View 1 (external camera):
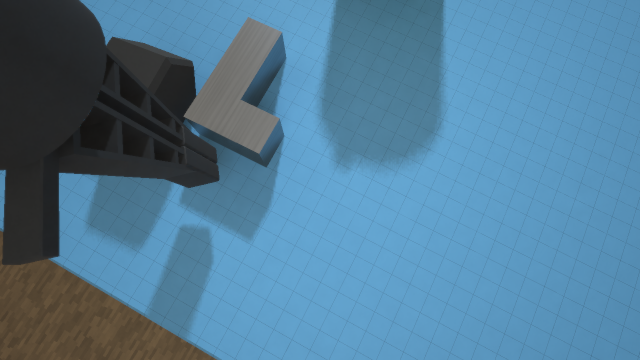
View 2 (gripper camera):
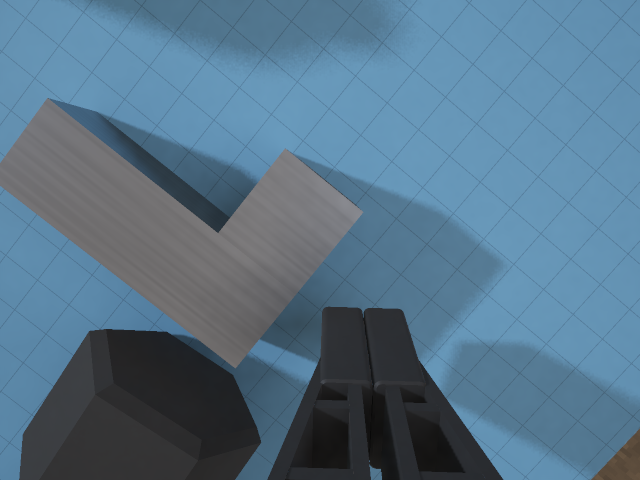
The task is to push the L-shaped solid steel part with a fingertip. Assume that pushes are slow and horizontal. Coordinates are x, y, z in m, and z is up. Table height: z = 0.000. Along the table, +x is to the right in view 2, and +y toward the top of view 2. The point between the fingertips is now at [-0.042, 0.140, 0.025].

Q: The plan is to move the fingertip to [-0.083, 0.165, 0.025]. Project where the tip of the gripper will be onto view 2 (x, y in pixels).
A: [205, 249]

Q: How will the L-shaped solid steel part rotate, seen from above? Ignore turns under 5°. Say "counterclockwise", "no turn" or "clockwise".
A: no turn

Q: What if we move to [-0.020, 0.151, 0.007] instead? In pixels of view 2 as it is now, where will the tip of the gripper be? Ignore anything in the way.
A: [434, 290]
